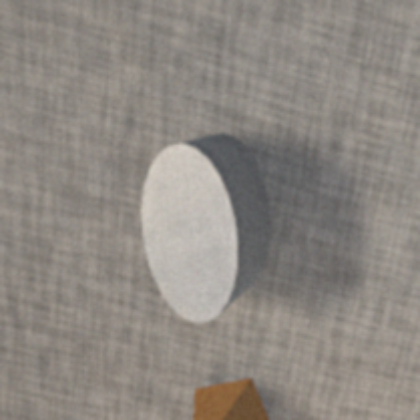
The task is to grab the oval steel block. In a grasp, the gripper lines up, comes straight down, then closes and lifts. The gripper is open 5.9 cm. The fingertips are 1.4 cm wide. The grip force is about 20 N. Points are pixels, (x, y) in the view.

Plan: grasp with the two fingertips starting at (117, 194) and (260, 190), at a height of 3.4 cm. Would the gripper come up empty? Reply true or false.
false
